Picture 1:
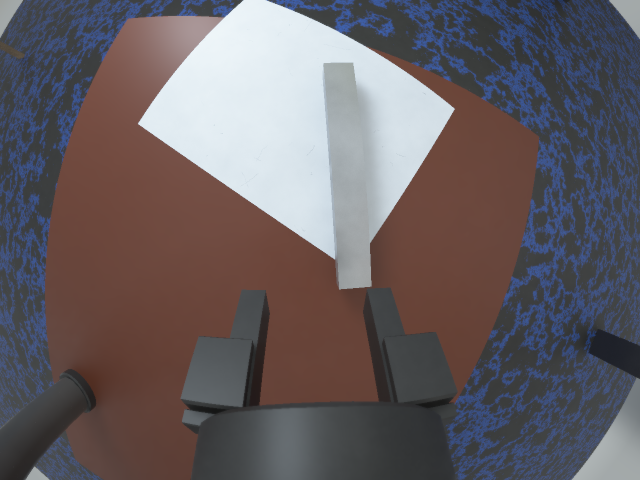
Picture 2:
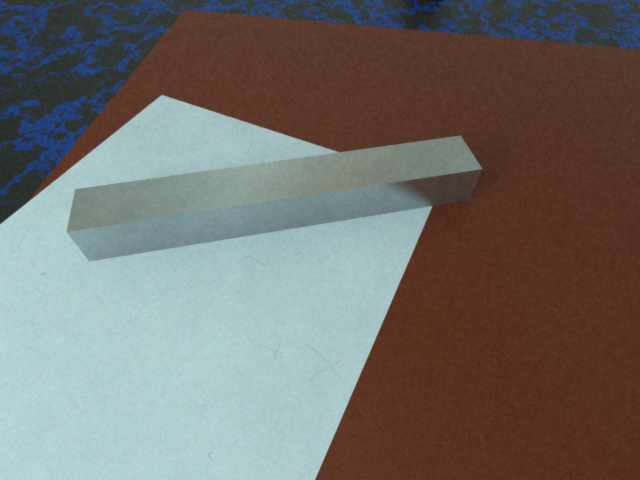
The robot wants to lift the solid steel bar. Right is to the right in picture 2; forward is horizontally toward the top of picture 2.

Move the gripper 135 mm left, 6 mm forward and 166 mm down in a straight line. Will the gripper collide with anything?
Yes.
